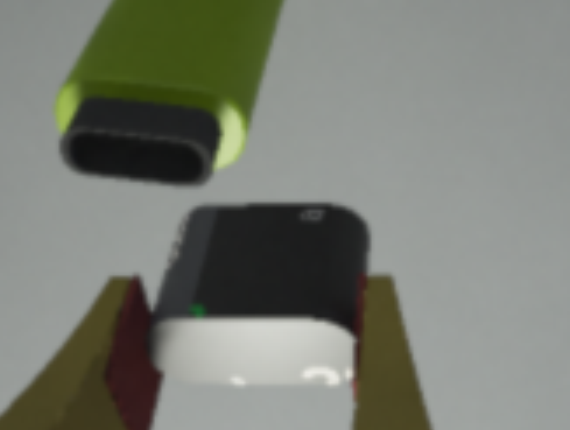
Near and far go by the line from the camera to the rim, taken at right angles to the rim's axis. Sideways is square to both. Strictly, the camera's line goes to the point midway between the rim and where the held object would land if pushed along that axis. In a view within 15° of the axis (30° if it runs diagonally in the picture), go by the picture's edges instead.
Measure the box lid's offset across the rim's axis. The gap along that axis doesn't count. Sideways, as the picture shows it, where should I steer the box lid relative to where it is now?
Further left

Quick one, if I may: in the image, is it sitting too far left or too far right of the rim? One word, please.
right

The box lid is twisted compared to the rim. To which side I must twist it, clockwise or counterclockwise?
Clockwise
